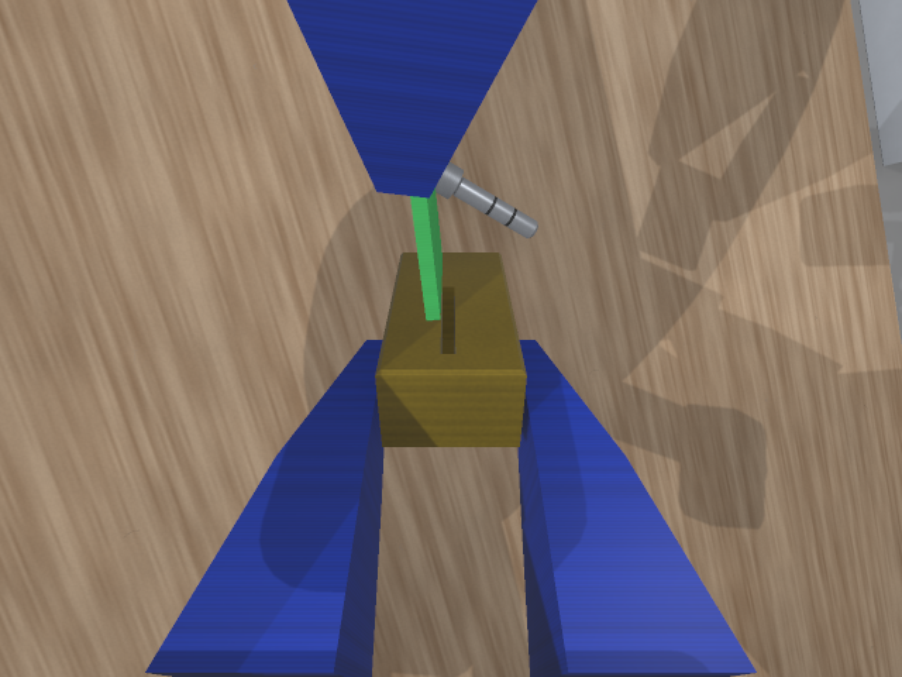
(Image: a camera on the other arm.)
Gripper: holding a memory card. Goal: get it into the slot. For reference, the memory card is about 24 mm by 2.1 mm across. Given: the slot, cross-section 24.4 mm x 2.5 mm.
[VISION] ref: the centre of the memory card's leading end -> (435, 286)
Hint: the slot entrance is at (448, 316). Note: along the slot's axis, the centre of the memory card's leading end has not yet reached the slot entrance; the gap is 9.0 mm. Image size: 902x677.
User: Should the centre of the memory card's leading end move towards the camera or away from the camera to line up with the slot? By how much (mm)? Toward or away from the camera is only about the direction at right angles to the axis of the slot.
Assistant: away, 5.6 mm
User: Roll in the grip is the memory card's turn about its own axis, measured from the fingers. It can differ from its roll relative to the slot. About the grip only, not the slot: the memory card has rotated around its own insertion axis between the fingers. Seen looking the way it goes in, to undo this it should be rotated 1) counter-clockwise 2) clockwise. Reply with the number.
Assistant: 2
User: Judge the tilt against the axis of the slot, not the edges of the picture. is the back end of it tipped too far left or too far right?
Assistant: left
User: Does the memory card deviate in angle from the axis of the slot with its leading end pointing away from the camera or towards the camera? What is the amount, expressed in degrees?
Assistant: towards, 2°
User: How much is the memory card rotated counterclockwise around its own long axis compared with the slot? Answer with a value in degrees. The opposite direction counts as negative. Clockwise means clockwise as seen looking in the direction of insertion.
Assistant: 0
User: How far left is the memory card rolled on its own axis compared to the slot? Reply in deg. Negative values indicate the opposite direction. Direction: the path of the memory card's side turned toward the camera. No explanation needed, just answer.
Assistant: 0
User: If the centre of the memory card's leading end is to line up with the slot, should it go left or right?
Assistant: right
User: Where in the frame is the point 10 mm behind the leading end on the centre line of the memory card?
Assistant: (428, 228)
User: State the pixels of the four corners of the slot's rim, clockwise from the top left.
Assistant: (442, 287), (454, 287), (455, 353), (440, 353)
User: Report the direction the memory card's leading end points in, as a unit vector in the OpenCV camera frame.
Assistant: [0.09, 0.86, 0.50]
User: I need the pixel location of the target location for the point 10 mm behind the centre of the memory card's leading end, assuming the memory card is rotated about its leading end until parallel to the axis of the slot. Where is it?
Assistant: (434, 229)
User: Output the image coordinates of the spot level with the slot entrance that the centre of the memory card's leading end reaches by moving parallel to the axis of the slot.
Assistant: (436, 332)
